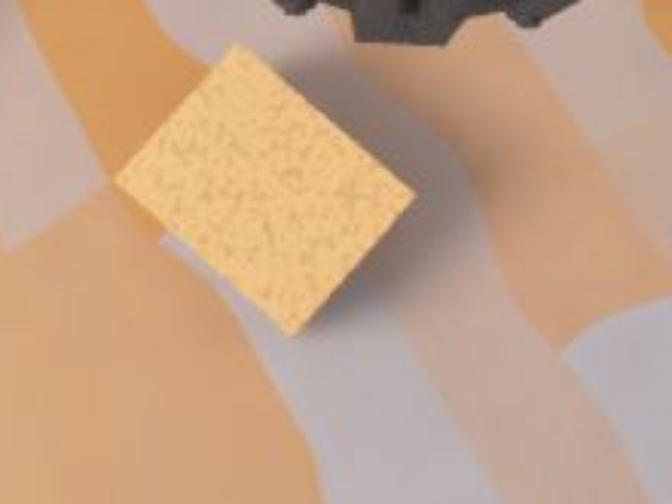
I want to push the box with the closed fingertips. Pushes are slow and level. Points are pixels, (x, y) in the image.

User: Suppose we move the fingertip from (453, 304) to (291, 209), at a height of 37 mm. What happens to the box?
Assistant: It slides along with almost no turn.
